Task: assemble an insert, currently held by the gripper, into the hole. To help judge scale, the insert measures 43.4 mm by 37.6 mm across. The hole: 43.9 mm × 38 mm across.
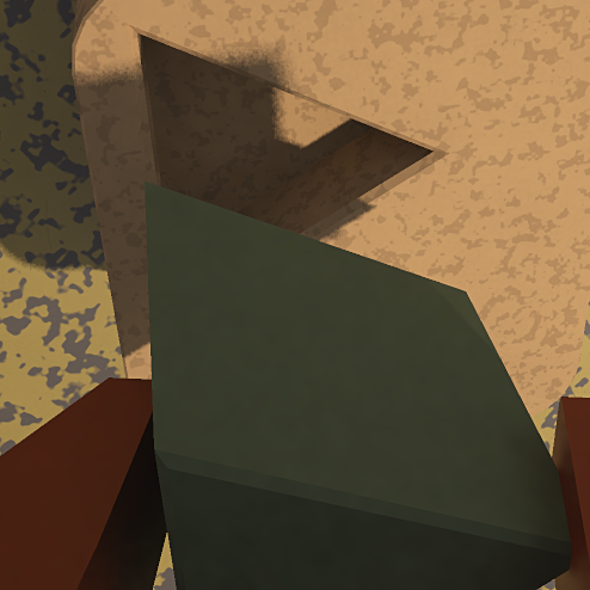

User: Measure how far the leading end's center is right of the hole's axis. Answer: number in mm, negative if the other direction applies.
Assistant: -1.6
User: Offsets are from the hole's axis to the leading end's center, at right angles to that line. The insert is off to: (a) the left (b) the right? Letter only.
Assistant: a
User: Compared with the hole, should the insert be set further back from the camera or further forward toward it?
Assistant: Further forward
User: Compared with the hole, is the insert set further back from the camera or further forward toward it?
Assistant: Further back
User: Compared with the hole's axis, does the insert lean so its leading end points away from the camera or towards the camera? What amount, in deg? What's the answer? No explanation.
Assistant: away, 4°
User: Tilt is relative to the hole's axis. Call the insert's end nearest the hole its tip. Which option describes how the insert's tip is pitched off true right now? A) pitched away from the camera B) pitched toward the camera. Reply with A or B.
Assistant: A
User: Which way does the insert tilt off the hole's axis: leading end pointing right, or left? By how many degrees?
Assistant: left, 1°
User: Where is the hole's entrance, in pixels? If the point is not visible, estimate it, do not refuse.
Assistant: [254, 176]
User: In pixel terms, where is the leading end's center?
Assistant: [269, 317]
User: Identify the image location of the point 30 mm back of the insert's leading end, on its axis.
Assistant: [309, 506]
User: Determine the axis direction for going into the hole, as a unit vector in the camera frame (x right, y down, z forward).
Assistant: [-0.24, -0.50, 0.83]
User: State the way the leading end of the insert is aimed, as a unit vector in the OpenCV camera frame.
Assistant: [-0.24, -0.45, 0.86]
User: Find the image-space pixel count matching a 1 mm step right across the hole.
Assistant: 7.5
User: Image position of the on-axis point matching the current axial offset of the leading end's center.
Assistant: [271, 259]
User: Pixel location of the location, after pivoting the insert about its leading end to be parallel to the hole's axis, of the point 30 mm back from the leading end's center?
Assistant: [309, 520]
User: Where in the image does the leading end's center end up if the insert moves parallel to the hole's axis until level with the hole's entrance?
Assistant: [253, 231]
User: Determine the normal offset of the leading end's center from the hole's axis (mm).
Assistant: 9.0 mm
